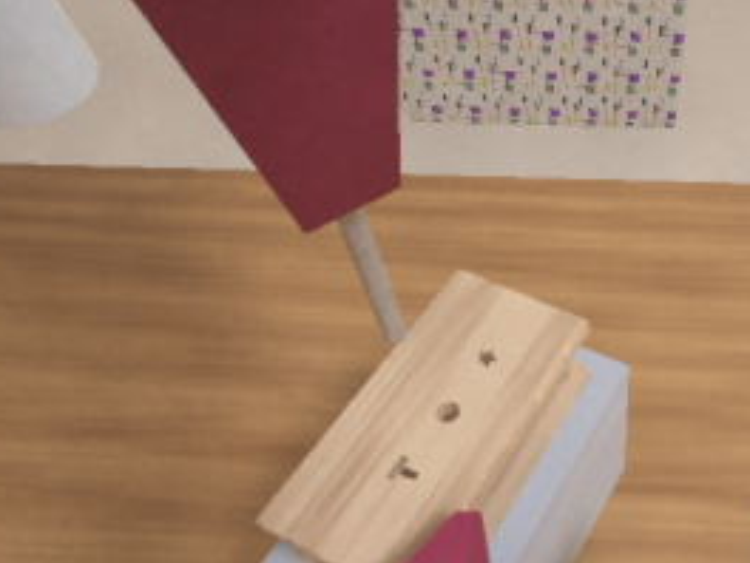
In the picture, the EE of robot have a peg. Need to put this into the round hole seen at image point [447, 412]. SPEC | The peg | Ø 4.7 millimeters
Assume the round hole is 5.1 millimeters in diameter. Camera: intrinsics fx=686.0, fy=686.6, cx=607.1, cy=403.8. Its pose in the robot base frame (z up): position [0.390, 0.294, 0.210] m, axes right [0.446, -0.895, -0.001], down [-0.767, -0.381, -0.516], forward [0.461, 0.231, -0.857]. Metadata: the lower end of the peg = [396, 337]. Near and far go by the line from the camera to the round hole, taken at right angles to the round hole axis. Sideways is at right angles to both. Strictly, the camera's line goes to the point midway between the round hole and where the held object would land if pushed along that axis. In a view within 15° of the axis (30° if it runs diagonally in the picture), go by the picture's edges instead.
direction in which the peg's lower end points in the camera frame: [-0.03, 0.53, 0.85]

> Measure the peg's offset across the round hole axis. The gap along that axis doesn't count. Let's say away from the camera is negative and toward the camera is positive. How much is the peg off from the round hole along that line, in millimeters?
-14.8 mm

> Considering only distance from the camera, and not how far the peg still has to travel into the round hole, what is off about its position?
It is too far from the camera
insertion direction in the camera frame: [0.00, 0.52, 0.86]
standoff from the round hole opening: 1.06 cm

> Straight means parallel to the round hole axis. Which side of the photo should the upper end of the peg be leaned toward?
The left.

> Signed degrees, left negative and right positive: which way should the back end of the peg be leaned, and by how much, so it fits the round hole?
-1.9°
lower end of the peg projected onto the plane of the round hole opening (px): [409, 366]
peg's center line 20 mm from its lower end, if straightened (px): [367, 271]
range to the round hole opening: 14.9 cm
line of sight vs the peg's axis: 40.3°

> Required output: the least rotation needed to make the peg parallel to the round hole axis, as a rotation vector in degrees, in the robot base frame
[-1, -2, 0]

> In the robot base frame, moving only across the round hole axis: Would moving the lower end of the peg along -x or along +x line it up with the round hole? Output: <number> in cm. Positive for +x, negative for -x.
-0.60
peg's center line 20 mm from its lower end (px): [370, 269]
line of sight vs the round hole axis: 32.9°

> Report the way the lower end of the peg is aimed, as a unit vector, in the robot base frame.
[-0.03, 0.01, -1.00]
